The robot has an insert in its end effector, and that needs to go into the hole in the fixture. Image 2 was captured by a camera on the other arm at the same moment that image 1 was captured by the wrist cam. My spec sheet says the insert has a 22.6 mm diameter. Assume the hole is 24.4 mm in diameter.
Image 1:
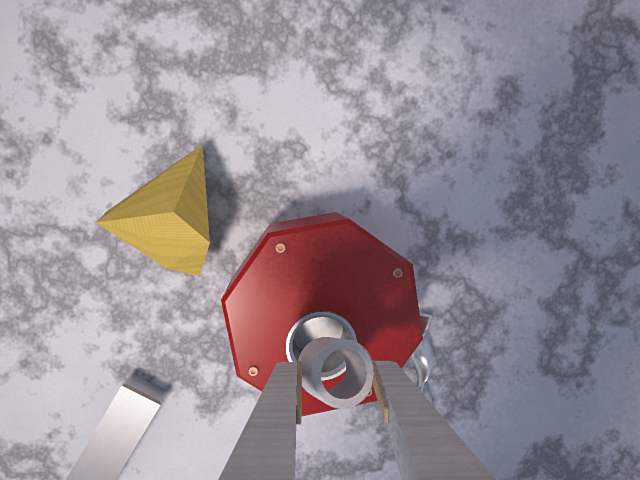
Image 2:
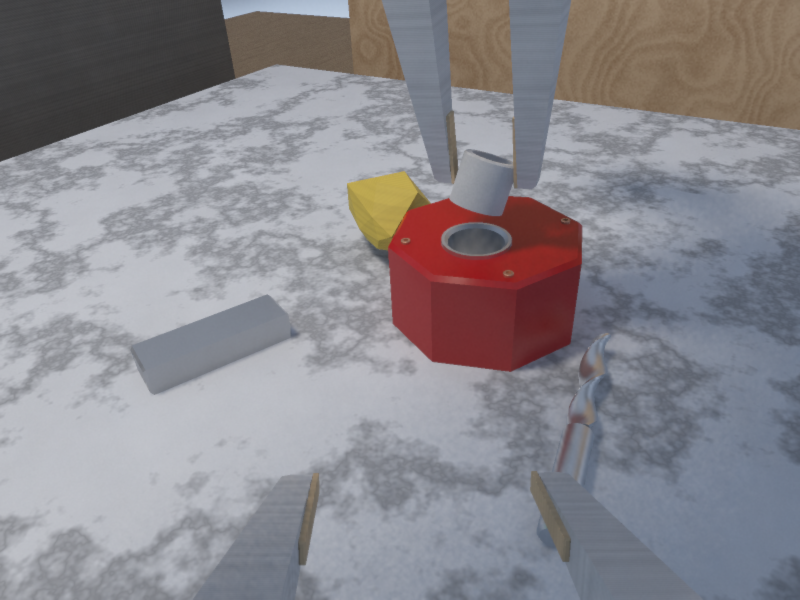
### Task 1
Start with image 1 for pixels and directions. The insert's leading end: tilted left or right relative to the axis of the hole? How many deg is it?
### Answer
Left, 16°
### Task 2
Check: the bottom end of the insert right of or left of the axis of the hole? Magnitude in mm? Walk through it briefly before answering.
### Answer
Leading end at x=325, y=367, hole at x=321, y=346
Gap along the axis ≈ 16.2 mm
Pushed straight in, it lands at x=321, y=350
Its miss has a component of 1.1 px left
Scale that way ≈ 2.4 px/mm
Offset = 1.1 / 2.4 = 0.5 mm
Final answer: Left, 0.5 mm
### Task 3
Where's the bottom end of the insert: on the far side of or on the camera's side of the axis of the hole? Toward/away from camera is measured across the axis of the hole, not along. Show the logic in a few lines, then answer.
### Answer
Image 1: leading end at x=325, y=367, hole at x=321, y=346
Image 2: leading end at x=475, y=205, hole at x=476, y=238
Let g be the gap along the axis, d the offset away from image 1's camera, and s the offset to the right in image 1
s ≈ -0.5 mm
In image 1 it looks 7.8 mm out along the axis: 0.37 g + 0.93 d = 7.8
In image 2 it looks 13.3 mm out along the axis: 0.88 g - 0.48 d - 0.03 s = 13.3
Solving: g = 16.2 mm, d = 2.0 mm
Final answer: Far side
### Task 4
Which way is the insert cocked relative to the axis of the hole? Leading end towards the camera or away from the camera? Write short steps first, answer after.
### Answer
Leading end at x=325, y=367
20 mm back along its center line: x=343, y=373
If it were straight, that would be at x=332, y=392
The difference has a component of 13.1 px towards the camera
At about 2.8 px/mm, that's 13.1 / 2.8 = 4.7 mm
Its rear end leans asin(4.7 / 20) = 14° that way, so its leading end points away from the camera
Final answer: Away
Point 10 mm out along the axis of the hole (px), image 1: x=324, y=355
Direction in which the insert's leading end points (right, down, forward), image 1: [-0.29, 0.17, 0.94]
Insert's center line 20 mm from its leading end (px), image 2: x=491, y=158
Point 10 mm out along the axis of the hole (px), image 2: x=476, y=217
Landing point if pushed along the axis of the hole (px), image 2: x=474, y=240
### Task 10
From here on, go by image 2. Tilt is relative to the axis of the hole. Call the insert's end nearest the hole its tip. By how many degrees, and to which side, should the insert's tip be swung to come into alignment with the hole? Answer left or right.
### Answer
16 degrees, right
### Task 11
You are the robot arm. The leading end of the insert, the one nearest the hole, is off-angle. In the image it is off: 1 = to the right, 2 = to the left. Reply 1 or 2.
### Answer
2
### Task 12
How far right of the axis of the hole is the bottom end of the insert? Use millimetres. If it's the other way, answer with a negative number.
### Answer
-0.6
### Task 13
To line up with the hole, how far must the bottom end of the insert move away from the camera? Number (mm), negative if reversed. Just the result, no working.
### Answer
1.8
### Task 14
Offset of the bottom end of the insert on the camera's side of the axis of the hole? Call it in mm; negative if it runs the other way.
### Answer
1.8
